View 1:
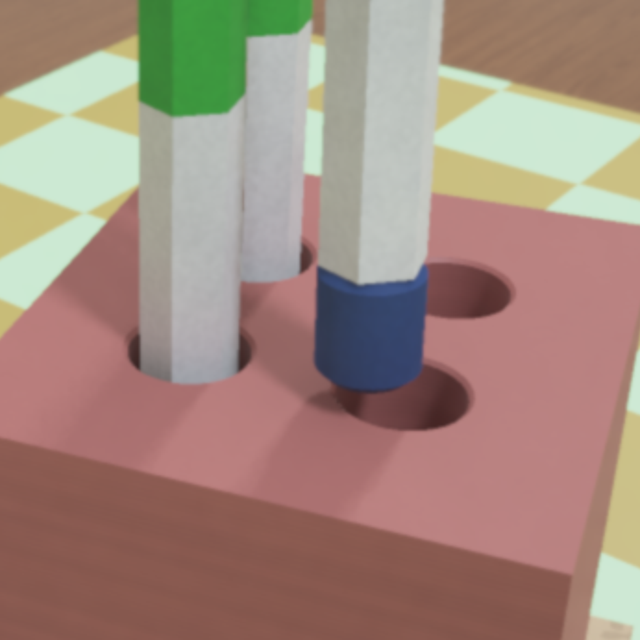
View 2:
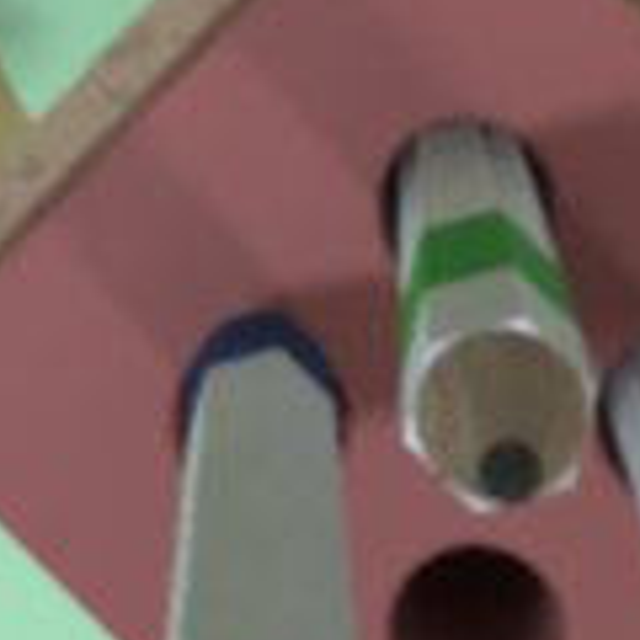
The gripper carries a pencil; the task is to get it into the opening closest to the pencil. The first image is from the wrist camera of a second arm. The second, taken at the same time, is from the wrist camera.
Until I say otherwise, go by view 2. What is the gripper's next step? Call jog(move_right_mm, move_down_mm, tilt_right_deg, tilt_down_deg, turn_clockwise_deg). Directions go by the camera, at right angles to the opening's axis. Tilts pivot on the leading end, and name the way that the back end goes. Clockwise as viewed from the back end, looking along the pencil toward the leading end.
jog(-0.2, 3.7, -3, 0, 0)
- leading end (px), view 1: (367, 372)
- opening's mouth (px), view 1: (402, 390)
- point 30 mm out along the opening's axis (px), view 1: (430, 85)
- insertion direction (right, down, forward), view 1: [0.04, 0.87, 0.49]
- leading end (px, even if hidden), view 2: (261, 378)
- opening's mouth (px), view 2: (260, 422)
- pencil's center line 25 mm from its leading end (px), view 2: (260, 482)
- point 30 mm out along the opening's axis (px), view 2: (234, 557)
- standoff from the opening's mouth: 3 mm
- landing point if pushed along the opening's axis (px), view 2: (263, 368)
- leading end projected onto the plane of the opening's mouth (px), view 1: (365, 398)

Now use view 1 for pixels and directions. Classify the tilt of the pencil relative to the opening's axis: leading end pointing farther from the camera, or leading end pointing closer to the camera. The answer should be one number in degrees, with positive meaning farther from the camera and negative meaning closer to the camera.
-2

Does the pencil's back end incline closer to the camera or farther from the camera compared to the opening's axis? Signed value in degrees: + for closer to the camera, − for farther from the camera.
-2
